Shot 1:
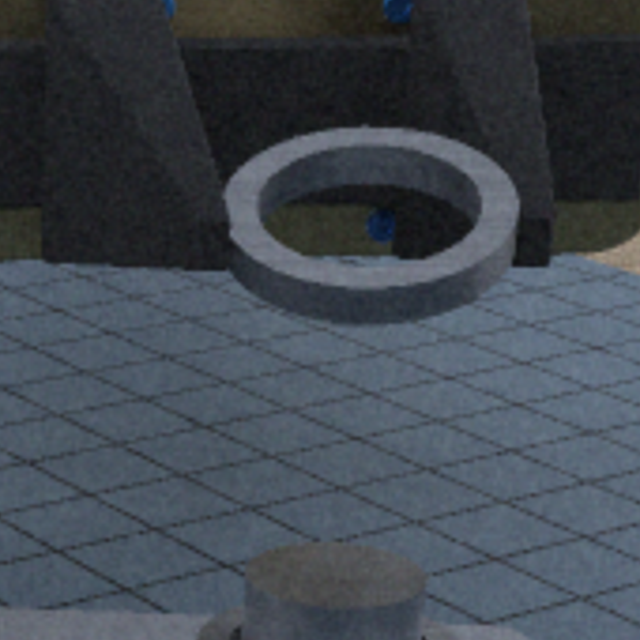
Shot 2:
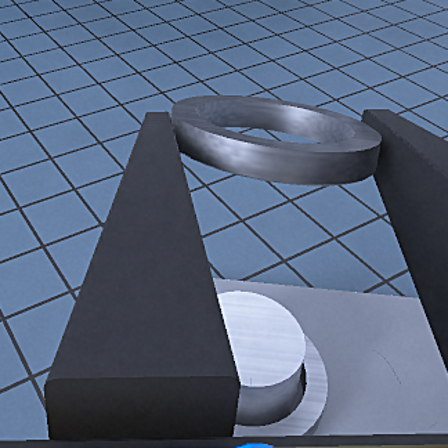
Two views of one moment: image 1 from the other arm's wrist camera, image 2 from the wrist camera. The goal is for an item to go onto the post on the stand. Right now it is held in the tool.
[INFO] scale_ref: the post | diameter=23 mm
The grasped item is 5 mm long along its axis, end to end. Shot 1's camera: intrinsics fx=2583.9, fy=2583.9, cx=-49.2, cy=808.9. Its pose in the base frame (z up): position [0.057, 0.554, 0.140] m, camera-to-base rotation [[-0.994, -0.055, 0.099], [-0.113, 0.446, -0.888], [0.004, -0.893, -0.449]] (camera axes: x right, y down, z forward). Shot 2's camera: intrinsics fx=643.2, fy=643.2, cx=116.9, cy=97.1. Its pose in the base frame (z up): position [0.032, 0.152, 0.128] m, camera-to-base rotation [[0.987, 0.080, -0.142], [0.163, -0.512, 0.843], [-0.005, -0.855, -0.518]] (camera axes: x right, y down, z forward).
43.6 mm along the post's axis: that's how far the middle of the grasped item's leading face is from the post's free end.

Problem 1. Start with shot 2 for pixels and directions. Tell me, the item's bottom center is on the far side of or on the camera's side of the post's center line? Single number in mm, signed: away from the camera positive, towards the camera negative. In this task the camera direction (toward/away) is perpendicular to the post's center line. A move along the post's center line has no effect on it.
+4
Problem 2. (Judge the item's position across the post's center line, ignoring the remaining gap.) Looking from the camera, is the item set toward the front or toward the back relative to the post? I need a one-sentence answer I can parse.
It is set toward the back.
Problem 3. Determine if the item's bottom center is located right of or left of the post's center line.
Left
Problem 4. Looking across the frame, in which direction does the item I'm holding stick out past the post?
To the left.
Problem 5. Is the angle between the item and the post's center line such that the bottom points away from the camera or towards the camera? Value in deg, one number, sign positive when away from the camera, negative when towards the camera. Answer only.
-19
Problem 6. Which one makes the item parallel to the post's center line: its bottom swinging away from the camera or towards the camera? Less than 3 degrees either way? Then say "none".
Away
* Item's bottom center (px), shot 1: (367, 243)
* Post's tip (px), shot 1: (335, 574)
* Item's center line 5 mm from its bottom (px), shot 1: (368, 206)
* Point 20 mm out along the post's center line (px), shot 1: (347, 424)
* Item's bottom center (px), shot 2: (268, 149)
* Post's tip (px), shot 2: (246, 335)
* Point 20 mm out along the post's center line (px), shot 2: (257, 264)
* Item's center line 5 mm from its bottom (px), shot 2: (273, 121)
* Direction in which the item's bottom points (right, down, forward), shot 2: [-0.09, 0.97, 0.23]
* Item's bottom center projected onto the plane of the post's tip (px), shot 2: (244, 320)
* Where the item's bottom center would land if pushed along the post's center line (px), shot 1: (340, 584)
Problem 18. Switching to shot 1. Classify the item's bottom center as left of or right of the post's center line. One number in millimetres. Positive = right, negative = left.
+1
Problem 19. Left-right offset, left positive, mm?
-1 mm
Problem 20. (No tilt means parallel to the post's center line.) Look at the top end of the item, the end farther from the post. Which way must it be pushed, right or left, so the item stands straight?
Right
